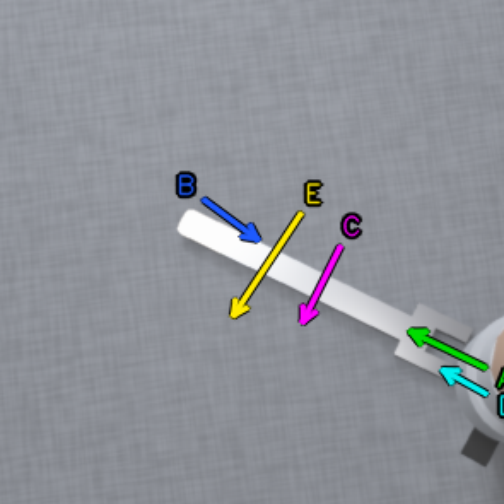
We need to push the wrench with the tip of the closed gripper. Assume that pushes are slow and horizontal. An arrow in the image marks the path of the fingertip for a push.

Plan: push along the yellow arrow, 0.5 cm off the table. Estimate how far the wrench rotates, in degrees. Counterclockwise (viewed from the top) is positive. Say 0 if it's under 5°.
28
